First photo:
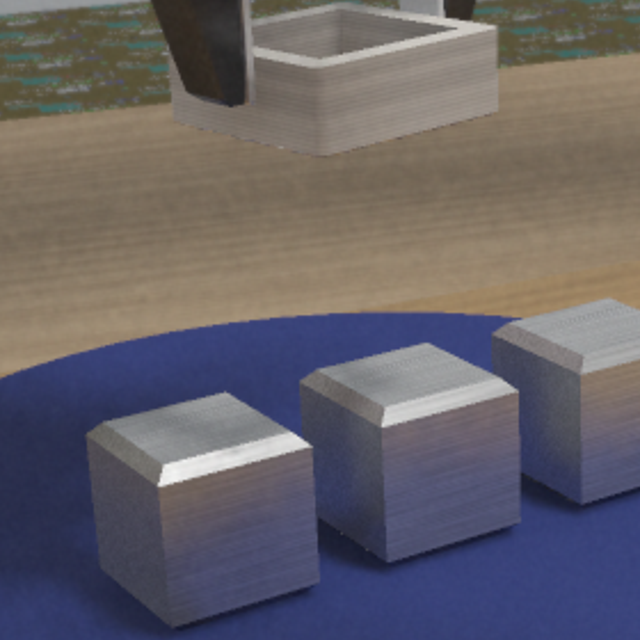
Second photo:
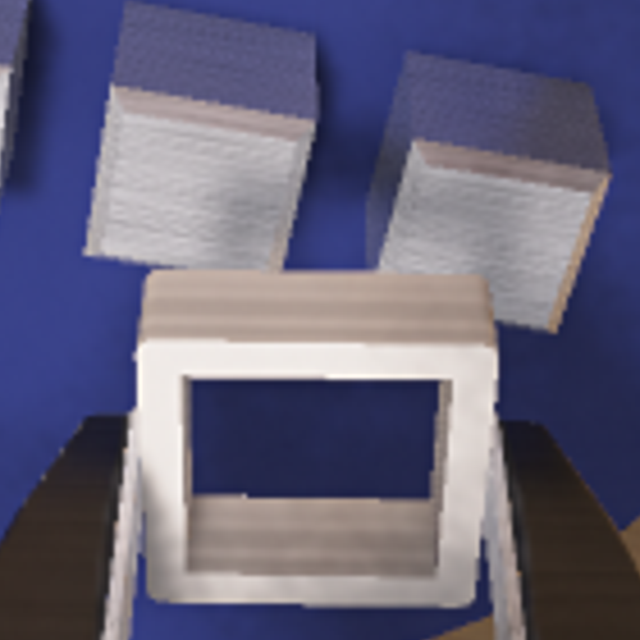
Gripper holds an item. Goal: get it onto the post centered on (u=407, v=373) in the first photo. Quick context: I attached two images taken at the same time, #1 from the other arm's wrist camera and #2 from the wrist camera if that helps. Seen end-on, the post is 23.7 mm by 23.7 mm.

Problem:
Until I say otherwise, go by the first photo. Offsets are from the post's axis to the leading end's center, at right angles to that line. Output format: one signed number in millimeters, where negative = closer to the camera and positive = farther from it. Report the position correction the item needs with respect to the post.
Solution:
11
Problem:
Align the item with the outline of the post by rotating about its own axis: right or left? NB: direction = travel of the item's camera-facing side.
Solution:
left
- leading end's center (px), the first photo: [335, 117]
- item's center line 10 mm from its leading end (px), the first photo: [331, 42]
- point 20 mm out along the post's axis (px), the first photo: [402, 242]
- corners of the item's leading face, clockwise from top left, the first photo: [168, 122], [346, 80], [503, 112], [321, 159]
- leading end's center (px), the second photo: [313, 405]
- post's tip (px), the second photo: [196, 199]
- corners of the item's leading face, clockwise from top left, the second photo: [144, 267], [490, 272], [466, 529], [154, 523]
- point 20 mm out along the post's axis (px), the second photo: [187, 299]
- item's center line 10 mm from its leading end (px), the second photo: [313, 472]
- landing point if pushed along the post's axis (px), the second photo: [313, 182]
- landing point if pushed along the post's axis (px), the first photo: [349, 402]
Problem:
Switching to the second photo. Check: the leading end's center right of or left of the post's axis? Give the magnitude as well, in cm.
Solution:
right, 1.3 cm
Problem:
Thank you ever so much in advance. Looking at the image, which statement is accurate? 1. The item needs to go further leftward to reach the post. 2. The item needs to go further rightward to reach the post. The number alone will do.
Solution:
1
